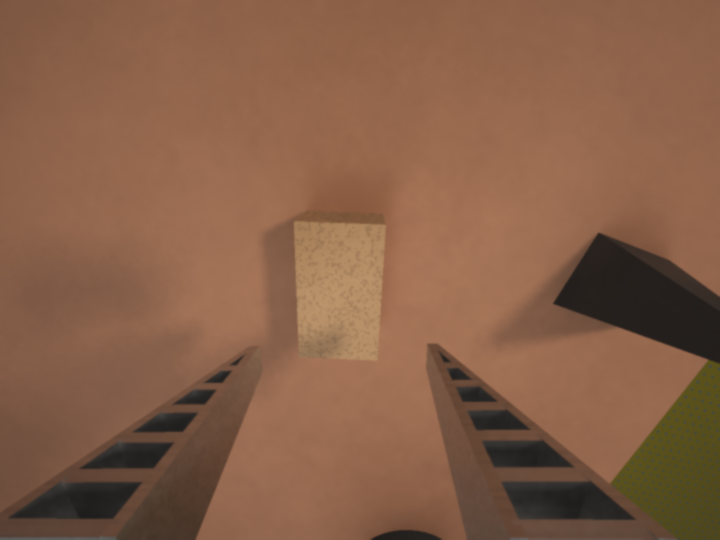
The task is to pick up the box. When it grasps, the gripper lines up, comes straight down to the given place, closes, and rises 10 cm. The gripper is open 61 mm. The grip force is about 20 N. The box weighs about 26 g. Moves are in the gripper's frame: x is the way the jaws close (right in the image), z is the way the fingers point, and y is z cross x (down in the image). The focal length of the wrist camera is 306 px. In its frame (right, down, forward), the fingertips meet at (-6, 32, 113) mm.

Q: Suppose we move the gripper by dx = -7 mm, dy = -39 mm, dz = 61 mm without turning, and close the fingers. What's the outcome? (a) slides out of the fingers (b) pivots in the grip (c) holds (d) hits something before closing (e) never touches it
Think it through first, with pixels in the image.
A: Open fingertips: (276, 223) and (394, 220)
Their height above the table: 16 mm
Way in: clear.
The fingers overlap it by 16 mm from their tips.
Width at the pads: 42 mm
Once gripped, the pads press on it head-on.
Weight: about 26 g
Center of mass: (341, 284), 35 mm horizontally from the middle of where it's gripped
The pads can hold that.
Answer: c

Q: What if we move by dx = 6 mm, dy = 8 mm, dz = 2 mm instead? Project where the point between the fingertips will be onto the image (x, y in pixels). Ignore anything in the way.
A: (360, 372)

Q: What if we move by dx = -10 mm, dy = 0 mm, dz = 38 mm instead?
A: (327, 310)

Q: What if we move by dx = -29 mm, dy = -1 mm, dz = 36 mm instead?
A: (288, 310)

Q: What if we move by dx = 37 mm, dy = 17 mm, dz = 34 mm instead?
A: (426, 343)

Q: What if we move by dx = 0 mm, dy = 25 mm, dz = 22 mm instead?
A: (349, 374)

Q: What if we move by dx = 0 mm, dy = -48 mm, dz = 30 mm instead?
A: (342, 213)

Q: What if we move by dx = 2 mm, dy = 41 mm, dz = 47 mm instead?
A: (356, 369)

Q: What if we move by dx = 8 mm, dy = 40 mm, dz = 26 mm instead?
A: (368, 393)
